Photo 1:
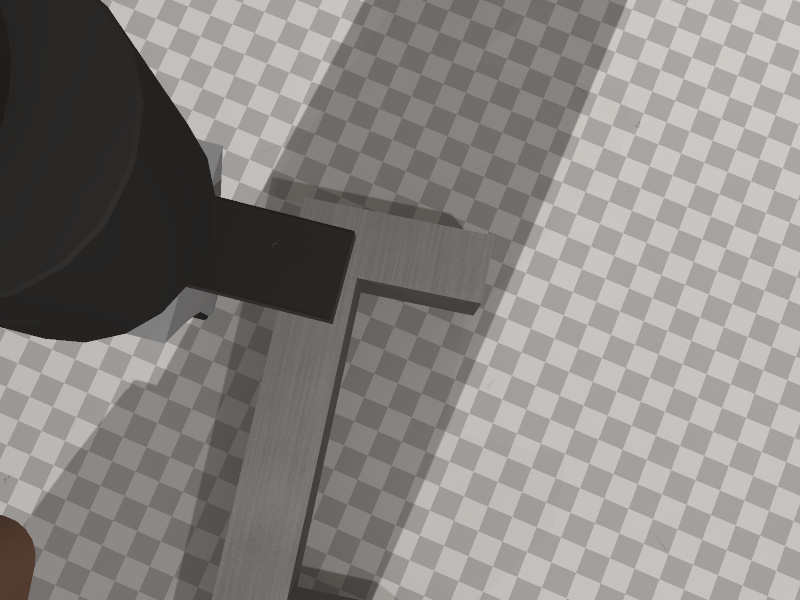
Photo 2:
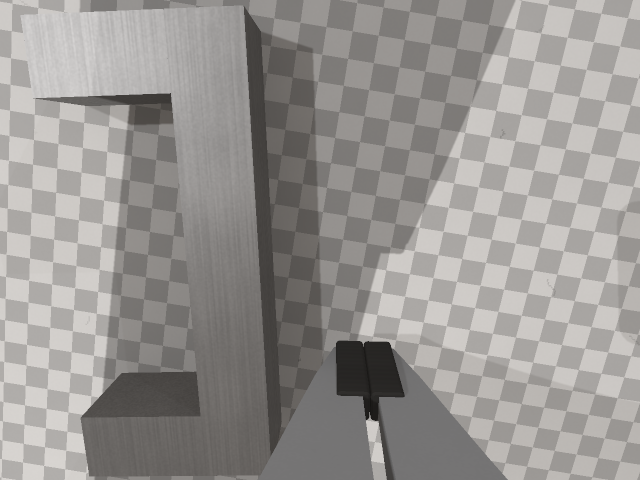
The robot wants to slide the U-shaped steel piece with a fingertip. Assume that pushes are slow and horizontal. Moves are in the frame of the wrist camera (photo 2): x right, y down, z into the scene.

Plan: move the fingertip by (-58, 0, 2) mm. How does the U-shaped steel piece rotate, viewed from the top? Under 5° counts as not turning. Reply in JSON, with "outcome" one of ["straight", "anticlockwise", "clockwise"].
{"outcome": "clockwise"}

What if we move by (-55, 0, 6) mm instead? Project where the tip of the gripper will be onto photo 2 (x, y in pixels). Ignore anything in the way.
(188, 347)
